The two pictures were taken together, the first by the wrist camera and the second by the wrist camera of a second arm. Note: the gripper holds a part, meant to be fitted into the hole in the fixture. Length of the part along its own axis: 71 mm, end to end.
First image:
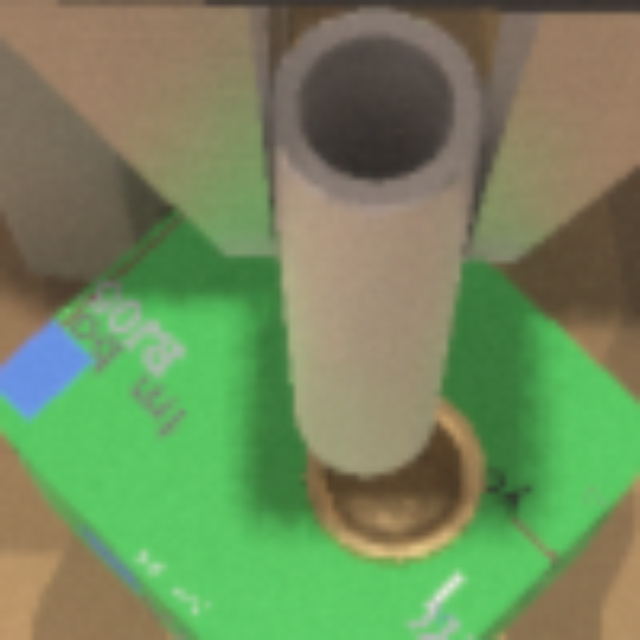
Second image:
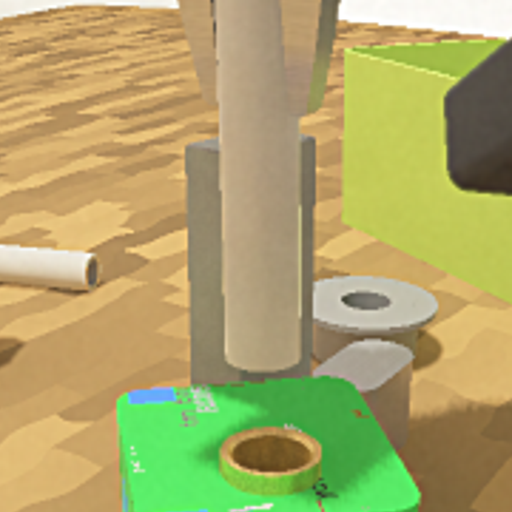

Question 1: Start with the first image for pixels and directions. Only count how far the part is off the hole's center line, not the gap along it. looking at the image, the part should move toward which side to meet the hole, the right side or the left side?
the right side
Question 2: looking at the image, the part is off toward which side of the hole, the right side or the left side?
the left side
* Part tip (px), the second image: (263, 356)
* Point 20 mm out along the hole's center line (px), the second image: (272, 355)
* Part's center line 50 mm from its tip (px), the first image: (372, 228)
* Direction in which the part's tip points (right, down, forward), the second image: [0.05, 0.89, 0.45]
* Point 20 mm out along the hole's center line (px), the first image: (402, 423)
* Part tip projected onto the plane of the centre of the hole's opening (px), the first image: (361, 450)
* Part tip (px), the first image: (365, 406)
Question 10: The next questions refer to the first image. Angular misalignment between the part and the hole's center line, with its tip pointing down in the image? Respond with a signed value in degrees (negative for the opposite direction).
0
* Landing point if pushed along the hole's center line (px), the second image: (262, 441)
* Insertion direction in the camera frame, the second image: [0.04, 0.89, 0.46]
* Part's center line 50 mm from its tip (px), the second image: (258, 92)
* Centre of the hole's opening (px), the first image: (394, 470)
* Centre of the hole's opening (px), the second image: (271, 450)
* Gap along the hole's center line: 18.1 mm
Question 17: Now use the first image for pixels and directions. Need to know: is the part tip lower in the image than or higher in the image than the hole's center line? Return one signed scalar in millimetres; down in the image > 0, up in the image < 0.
-2.2
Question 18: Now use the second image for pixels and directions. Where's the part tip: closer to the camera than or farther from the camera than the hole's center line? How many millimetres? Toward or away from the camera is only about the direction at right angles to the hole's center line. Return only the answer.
Farther, 3.8 mm
